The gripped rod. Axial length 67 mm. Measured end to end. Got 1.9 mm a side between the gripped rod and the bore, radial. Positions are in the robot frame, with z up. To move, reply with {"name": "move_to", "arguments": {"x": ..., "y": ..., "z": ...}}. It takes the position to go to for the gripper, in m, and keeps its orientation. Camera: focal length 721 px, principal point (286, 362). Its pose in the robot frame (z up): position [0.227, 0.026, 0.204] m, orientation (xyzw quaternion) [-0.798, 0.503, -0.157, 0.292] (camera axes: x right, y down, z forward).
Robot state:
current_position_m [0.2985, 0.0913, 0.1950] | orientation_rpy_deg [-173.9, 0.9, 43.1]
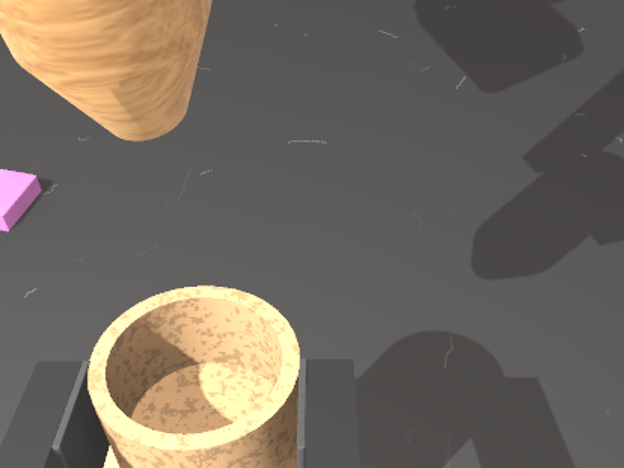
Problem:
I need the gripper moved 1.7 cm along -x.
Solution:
{"name": "move_to", "arguments": {"x": 0.2815, "y": 0.0913, "z": 0.1950}}

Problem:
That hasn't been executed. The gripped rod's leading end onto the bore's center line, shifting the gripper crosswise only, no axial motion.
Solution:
{"name": "move_to", "arguments": {"x": 0.2836, "y": 0.0800, "z": 0.1953}}
